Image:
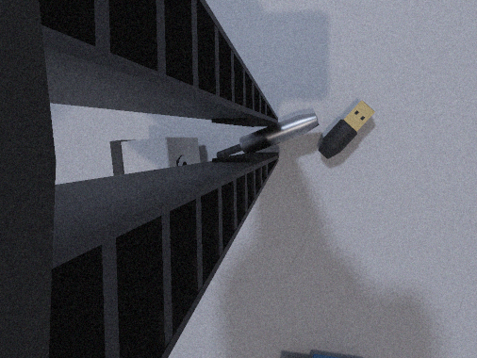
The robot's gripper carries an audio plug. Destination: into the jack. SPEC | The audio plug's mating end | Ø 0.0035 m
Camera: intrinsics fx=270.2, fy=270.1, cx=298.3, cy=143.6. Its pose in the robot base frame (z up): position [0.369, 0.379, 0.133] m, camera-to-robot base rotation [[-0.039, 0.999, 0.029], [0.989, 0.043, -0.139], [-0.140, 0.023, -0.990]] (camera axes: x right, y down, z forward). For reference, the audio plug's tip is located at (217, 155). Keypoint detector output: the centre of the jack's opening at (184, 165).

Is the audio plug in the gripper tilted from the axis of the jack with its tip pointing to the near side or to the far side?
Far side

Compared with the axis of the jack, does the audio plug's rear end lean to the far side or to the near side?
Near side

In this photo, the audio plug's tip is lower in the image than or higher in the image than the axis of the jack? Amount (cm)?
0.30 cm higher

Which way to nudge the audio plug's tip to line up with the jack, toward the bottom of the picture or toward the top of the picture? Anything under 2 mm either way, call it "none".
Down

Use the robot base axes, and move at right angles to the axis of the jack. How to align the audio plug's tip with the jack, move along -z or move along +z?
+z

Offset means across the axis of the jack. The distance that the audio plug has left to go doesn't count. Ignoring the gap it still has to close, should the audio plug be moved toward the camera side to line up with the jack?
Yes

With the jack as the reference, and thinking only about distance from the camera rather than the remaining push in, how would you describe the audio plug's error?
Further from the camera than the target

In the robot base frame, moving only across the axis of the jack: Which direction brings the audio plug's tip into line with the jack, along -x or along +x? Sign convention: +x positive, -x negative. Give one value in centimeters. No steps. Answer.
0.26

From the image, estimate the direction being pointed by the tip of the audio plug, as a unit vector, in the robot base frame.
[0.37, -0.93, -0.04]

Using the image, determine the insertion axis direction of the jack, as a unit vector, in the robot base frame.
[0.15, -0.99, 0.00]
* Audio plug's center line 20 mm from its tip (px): (256, 141)
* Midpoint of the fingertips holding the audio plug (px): (264, 139)
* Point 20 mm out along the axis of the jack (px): (228, 161)
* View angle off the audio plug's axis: 63°
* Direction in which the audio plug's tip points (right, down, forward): [-0.93, 0.33, 0.18]
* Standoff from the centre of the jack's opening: 1.09 cm
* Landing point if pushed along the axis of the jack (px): (196, 158)
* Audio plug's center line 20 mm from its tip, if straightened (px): (259, 151)
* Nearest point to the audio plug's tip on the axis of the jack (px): (208, 163)
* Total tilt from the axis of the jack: 14°
